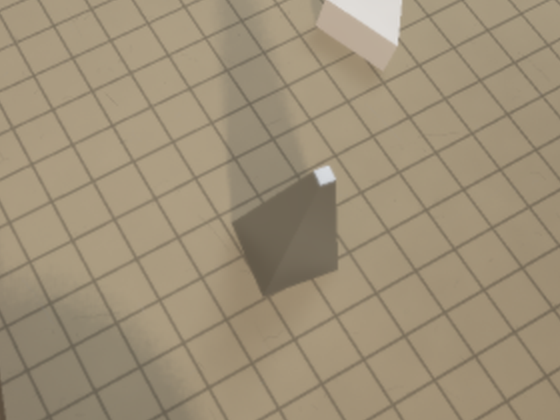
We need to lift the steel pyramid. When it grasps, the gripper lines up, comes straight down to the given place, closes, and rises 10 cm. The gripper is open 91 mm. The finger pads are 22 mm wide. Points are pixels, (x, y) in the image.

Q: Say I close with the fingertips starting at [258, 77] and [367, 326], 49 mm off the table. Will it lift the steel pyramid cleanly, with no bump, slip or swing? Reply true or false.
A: true
